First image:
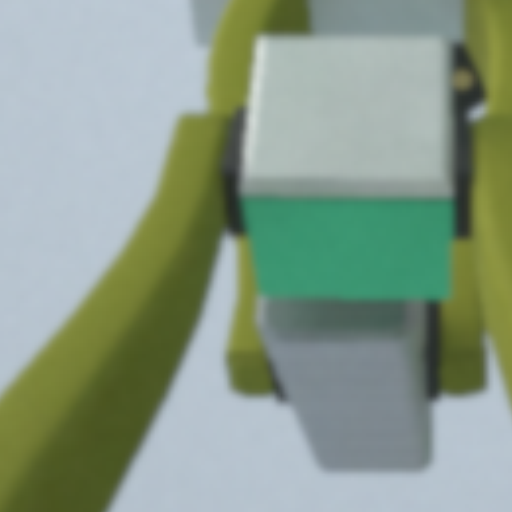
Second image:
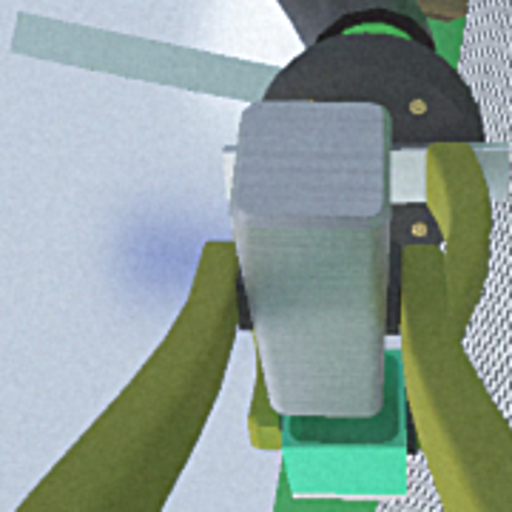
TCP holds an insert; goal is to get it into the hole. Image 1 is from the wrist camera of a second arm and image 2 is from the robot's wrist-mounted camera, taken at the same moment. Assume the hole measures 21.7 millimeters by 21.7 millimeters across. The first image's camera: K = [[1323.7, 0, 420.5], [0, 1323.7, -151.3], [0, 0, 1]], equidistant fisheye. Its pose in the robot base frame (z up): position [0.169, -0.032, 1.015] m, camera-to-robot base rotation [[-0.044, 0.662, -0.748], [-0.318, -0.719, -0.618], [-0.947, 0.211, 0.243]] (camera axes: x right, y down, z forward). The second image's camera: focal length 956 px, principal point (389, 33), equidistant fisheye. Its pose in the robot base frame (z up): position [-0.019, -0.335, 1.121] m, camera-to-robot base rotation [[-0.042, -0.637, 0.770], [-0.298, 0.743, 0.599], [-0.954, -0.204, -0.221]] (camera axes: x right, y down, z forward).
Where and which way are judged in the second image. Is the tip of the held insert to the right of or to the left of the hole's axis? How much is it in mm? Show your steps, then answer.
Tip at (327, 368), hole at (345, 396)
Gap along the axis ≈ 7.7 mm
Pushed straight in, it lands at (330, 388)
Its miss has a component of 13.6 px left
Scale that way ≈ 4.98 px/mm
Offset = 13.6 / 4.98 = 2.7 mm
So: 2.7 mm left
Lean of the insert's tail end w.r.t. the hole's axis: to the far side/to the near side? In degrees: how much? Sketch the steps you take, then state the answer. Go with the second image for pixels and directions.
Tip at (327, 368)
50 mm back along its center line: (317, 235)
If it were straight, that would be at (306, 193)
The difference has a component of 39.9 px to the near side
At about 4.7 px/mm, that's 39.9 / 4.7 = 8.5 mm
Its tail end leans asin(8.5 / 50) = 10° that way, so its tip points to the far side
So: 10 degrees to the near side
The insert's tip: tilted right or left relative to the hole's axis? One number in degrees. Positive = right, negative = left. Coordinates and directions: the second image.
-1
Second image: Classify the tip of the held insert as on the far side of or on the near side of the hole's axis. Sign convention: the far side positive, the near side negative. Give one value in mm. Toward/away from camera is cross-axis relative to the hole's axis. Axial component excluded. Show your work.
Tip at (327, 368), hole at (345, 396)
Gap along the axis ≈ 7.7 mm
Pushed straight in, it lands at (330, 388)
Its miss has a component of 9.7 px to the far side
Scale that way ≈ 4.13 px/mm
Offset = 9.7 / 4.13 = 2.3 mm
So: 2.3
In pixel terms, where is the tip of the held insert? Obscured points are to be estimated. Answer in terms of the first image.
(336, 265)
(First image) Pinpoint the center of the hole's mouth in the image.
(357, 221)
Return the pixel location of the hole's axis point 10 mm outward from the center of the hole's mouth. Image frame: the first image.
(359, 263)
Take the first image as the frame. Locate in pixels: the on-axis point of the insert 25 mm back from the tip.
(352, 331)
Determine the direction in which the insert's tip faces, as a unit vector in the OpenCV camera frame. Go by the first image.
[-0.04, -0.67, -0.74]
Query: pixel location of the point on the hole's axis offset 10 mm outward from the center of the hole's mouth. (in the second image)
(342, 370)
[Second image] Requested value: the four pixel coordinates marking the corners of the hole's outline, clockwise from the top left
(294, 352), (399, 352), (399, 443), (287, 442)
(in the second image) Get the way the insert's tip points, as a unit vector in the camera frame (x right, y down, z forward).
[-0.02, 0.69, 0.72]
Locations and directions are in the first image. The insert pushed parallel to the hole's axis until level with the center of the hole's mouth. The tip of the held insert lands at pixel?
(333, 233)
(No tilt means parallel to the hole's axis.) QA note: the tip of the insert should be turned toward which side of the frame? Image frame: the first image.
Right
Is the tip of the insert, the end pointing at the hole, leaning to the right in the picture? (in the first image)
No
